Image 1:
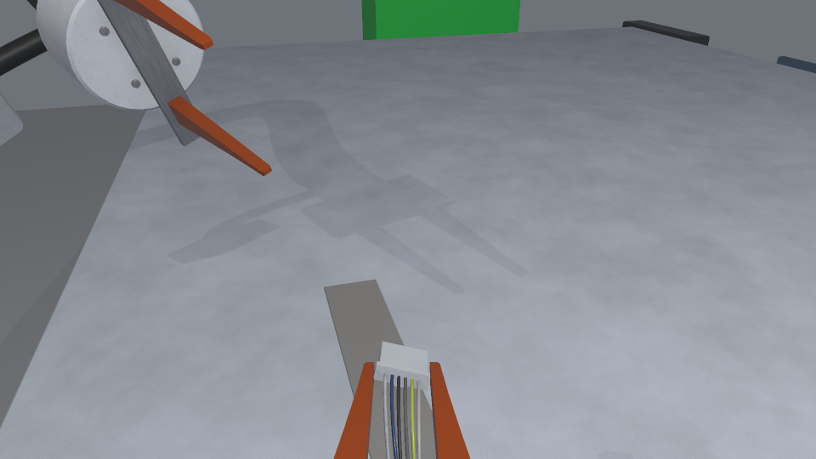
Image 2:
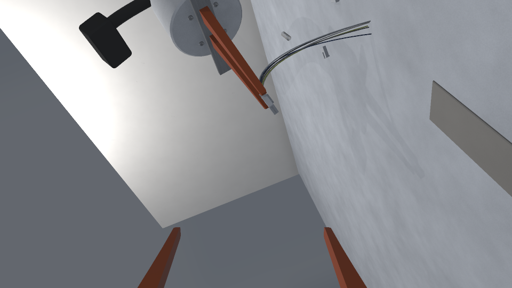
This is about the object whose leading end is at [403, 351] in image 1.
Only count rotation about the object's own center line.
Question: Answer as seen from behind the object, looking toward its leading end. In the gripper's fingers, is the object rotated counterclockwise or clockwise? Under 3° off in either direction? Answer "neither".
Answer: Clockwise
